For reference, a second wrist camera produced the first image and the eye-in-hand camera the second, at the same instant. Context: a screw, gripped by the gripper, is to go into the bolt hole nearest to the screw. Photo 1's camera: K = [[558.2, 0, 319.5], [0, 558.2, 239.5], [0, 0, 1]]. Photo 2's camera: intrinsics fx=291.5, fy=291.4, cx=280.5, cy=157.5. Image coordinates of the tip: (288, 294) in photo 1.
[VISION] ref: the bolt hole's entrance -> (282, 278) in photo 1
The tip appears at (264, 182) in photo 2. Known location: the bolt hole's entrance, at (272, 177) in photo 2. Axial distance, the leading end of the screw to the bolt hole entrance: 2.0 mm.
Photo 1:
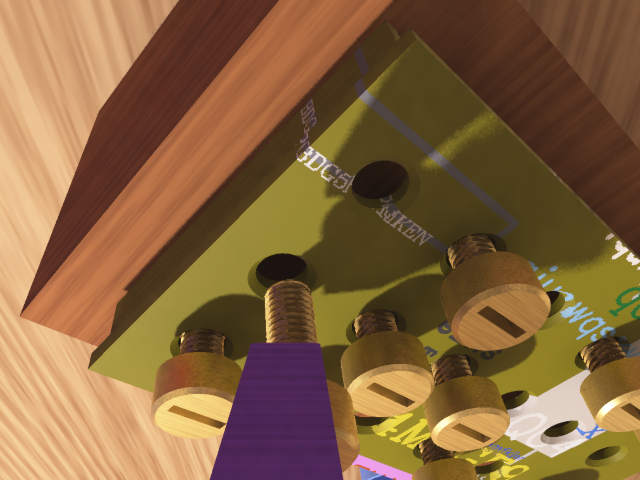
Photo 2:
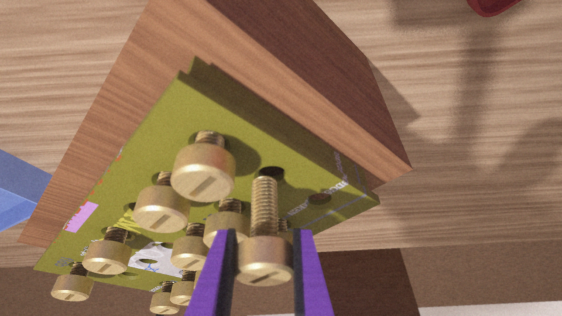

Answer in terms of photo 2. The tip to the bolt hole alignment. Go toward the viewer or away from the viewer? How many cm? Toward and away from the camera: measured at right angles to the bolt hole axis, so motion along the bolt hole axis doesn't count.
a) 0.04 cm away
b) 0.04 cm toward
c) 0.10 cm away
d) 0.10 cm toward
d
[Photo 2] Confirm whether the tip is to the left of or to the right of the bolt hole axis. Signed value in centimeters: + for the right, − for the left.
-0.30
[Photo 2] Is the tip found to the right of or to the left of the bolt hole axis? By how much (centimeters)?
Left, 0.30 cm
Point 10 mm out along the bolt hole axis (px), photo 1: (285, 314)
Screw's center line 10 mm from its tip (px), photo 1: (291, 332)
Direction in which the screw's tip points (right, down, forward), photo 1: [-0.10, -0.66, 0.74]
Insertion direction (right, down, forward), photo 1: [-0.10, -0.66, 0.74]
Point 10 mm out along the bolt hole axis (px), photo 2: (272, 198)
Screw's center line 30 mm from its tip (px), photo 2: (264, 257)
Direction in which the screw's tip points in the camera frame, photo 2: [-0.03, -0.76, 0.65]
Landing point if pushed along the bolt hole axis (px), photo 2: (264, 178)
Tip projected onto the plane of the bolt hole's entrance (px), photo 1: (287, 287)
